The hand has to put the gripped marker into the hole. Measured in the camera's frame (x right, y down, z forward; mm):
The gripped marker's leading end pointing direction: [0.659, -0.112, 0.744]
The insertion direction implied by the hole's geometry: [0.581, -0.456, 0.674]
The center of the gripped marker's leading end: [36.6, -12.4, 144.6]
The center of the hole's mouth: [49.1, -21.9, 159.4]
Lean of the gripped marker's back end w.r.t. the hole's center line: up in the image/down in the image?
Up
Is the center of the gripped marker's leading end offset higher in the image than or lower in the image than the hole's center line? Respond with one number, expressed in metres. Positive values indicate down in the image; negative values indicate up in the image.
-0.0004
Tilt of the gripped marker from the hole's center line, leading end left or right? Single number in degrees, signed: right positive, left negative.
8
